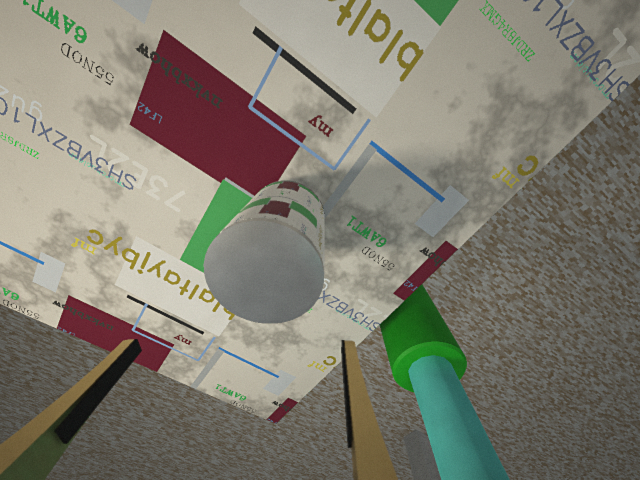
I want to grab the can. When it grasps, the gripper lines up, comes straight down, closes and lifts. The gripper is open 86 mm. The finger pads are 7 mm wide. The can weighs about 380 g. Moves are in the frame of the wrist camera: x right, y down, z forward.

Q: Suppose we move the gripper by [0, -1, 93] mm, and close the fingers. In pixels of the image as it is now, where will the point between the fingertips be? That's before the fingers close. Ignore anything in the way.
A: [276, 296]

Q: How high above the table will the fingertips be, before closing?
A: 80 mm

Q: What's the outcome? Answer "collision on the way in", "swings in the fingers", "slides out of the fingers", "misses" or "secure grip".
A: slides out of the fingers

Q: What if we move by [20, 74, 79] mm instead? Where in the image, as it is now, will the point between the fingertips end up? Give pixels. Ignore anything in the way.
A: [300, 402]

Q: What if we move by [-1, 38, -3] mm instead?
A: [235, 439]

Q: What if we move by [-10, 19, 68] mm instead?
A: [256, 333]

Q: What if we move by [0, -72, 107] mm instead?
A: [279, 207]
